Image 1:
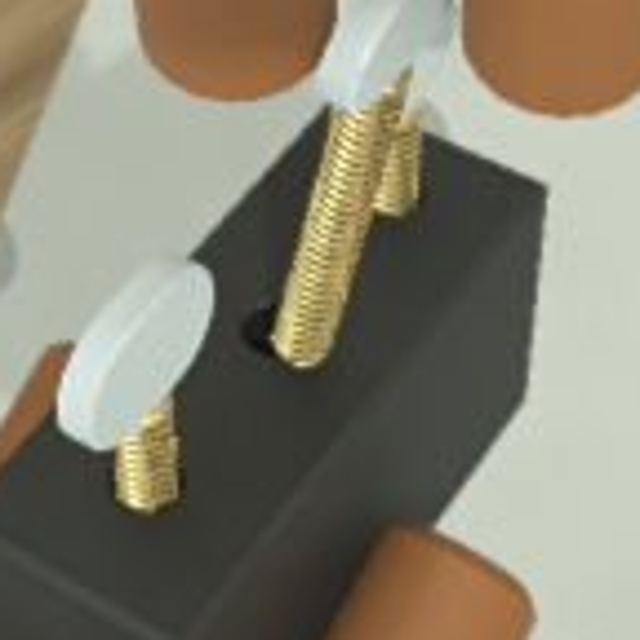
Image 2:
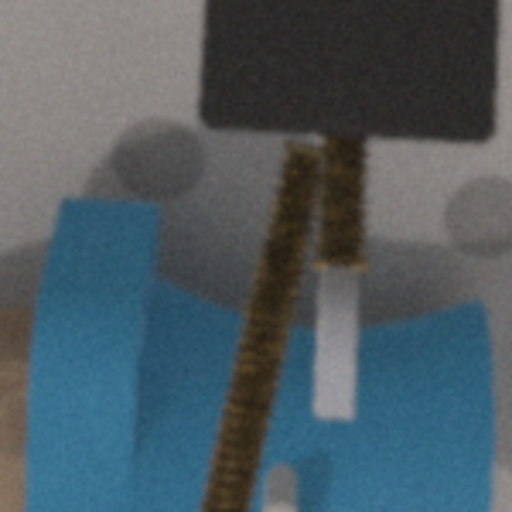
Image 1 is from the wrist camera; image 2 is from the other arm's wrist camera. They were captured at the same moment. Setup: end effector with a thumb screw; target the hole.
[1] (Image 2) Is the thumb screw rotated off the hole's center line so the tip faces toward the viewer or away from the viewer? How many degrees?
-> Toward, 1 degree
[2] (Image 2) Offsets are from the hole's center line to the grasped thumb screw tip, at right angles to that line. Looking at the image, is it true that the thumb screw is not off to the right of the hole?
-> Yes
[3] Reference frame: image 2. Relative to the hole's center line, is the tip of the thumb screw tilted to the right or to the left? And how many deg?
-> Right, 10 degrees
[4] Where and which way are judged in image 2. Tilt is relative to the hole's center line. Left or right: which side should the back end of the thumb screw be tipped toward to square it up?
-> Right
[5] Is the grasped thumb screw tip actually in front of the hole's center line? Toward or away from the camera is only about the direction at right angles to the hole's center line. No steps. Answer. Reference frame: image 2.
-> Yes
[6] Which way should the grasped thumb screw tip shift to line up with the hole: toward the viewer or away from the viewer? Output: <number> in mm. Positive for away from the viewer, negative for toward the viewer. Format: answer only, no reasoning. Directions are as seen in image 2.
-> 1
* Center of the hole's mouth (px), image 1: (276, 327)
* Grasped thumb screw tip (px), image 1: (301, 343)
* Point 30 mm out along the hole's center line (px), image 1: (275, 7)
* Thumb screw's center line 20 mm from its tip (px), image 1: (355, 159)
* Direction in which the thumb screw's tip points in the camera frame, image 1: [-0.14, 0.70, 0.70]
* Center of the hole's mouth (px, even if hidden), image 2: (345, 131)
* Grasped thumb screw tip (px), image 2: (308, 145)
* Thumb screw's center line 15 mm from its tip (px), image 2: (262, 346)
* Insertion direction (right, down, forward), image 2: [0.05, -0.99, 0.14]
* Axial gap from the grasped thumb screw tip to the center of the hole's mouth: 1 mm
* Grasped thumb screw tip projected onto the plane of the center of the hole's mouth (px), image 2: (309, 129)
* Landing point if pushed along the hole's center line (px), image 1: (301, 354)
